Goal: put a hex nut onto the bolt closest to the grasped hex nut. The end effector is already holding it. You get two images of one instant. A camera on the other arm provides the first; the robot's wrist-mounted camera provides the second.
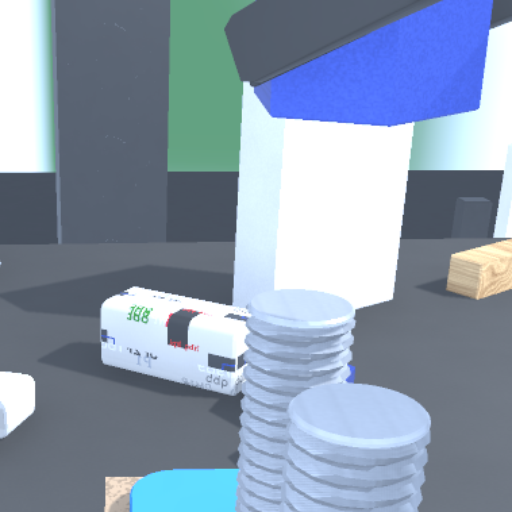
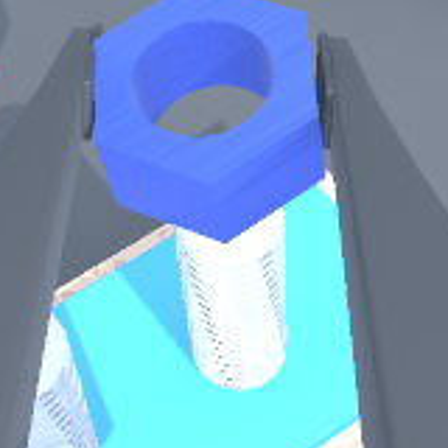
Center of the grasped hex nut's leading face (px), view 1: [361, 102]
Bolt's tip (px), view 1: [301, 304]
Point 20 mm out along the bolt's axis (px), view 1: [312, 163]
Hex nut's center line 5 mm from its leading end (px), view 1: [363, 61]
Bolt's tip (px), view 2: [228, 215]
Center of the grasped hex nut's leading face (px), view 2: [216, 140]
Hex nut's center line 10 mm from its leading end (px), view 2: [206, 94]
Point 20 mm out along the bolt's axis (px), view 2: [222, 137]
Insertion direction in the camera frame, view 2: [0.06, 0.63, 0.78]
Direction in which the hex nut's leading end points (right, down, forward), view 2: [0.14, 0.62, 0.77]
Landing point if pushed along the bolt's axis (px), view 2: [226, 253]
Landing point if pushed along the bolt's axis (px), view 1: [340, 312]
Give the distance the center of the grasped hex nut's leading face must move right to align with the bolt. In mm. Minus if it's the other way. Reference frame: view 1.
-5.6
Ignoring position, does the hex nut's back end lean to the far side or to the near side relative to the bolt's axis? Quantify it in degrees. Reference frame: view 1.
4° to the near side
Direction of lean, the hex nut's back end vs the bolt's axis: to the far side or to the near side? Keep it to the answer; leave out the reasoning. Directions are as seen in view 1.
Near side
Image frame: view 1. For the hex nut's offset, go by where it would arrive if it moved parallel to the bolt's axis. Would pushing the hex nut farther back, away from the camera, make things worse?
No
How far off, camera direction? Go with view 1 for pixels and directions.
2.4 mm too close to the camera.
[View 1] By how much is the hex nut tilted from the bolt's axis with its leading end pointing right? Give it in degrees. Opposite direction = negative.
2
